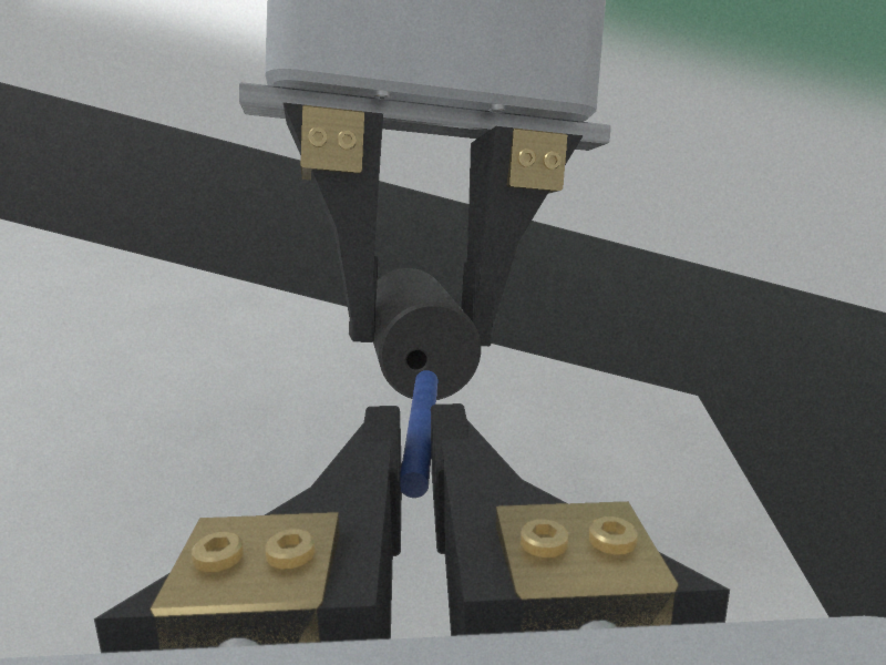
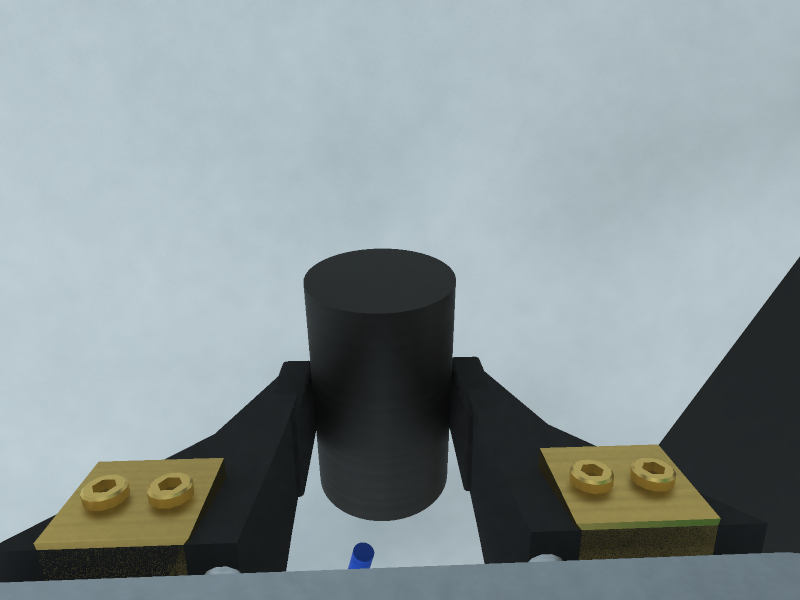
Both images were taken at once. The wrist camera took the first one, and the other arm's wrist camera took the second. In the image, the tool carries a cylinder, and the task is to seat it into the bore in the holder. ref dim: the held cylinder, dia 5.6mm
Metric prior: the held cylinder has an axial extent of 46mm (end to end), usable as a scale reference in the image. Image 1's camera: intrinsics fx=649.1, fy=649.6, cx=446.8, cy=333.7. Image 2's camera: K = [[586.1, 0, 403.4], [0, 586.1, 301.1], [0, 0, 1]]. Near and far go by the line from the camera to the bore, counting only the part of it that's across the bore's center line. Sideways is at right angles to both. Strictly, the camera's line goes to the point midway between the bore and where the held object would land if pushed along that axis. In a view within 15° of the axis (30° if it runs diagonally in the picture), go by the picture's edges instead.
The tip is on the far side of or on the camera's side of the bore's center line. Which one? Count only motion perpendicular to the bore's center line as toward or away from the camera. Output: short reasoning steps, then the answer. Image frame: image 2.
Image 2: tip at [363, 552], bore at [367, 468]
Image 1: tip at [426, 380], bore at [417, 360]
Let g be the gap along the axis, d the offset away from image 2's camera, and s the offset to the right in image 2
s ≈ -1.9 mm
In image 2 it looks 20.9 mm out along the axis: 0.73 g - 0.69 d - 0.01 s = 20.9
In image 1 it looks 5.6 mm out along the axis: 0.35 g + 0.8 d + 0.48 s = 5.6
Solving: g = 25.7 mm, d = -3.1 mm
So: camera's side

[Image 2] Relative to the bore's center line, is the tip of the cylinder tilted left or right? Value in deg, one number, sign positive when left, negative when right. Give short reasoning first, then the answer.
Tip at [363, 552]
10 mm back along its center line: [357, 574]
If it were straight, that would be at [364, 577]
The difference has a component of 7.6 px left
At about 3.73 px/mm, that's 7.6 / 3.73 = 2.0 mm
Its rear end leans asin(2.0 / 10) = 12° that way, so its tip points right
So: -12

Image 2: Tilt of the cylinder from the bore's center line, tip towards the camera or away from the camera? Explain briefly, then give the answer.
Tip at [363, 552]
10 mm back along its center line: [357, 574]
If it were straight, that would be at [364, 577]
The difference has a component of 3.4 px away from the camera
At about 3.25 px/mm, that's 3.4 / 3.25 = 1.0 mm
Its rear end leans asin(1.0 / 10) = 6° that way, so its tip points towards the camera
So: towards
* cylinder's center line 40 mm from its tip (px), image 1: [415, 468]
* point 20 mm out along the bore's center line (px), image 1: [428, 385]
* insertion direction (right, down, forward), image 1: [-0.19, -0.28, 0.94]
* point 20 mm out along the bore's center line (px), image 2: [369, 526]
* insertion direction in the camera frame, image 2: [0.00, -0.89, -0.46]
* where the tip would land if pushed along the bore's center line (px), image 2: [360, 478]
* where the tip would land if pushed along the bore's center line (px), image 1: [412, 349]
